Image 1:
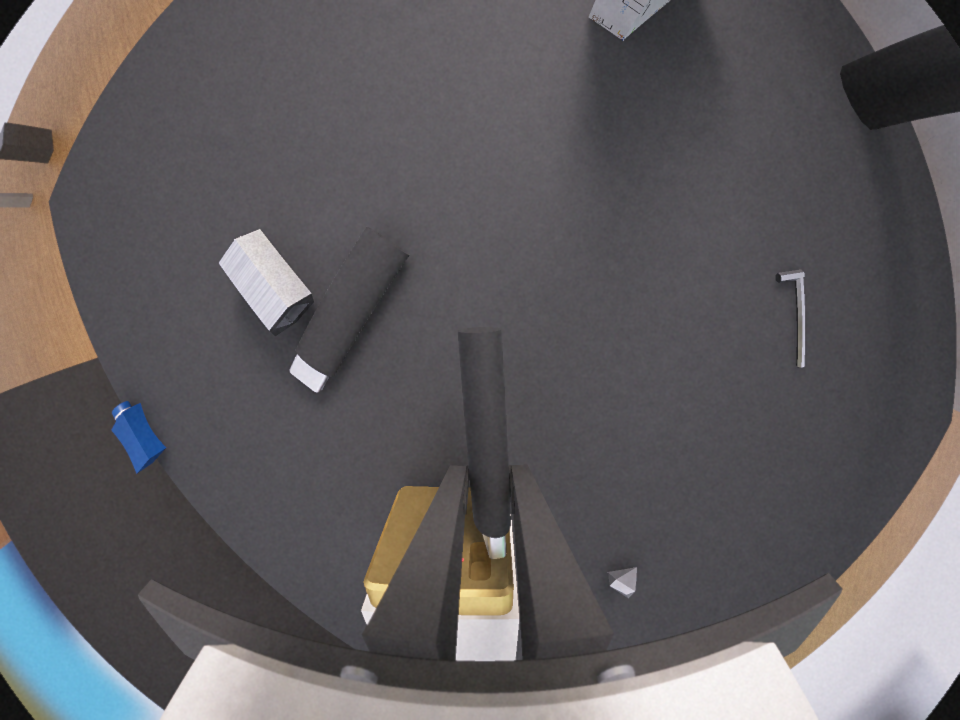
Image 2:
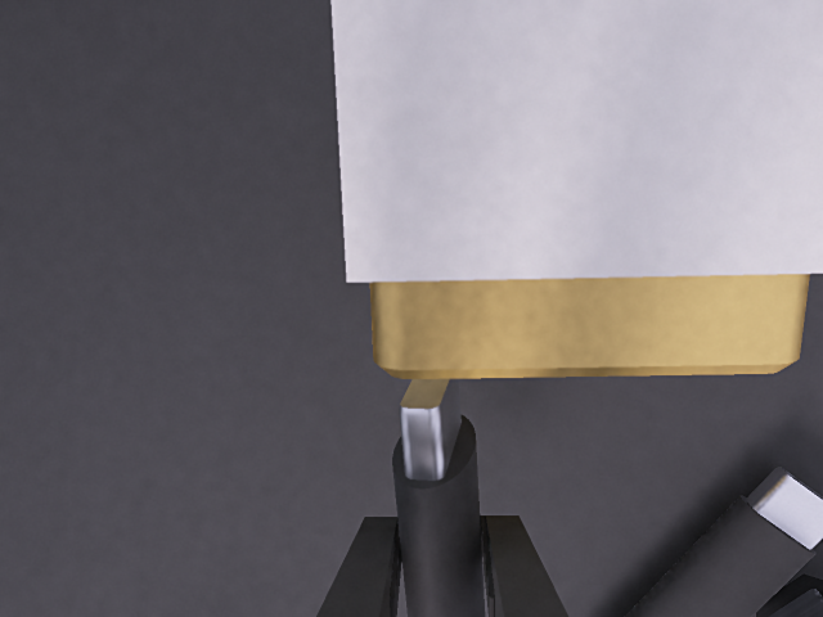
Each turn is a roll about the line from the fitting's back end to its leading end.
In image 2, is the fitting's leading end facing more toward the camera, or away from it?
toward
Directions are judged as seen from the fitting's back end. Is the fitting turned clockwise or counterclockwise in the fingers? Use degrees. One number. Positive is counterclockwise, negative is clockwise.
11
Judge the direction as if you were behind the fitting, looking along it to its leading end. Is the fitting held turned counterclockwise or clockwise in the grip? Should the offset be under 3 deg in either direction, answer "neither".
counterclockwise
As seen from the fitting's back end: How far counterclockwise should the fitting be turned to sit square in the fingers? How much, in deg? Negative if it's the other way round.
-11
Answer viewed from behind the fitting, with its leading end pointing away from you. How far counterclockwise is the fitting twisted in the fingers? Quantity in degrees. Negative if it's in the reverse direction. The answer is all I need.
11
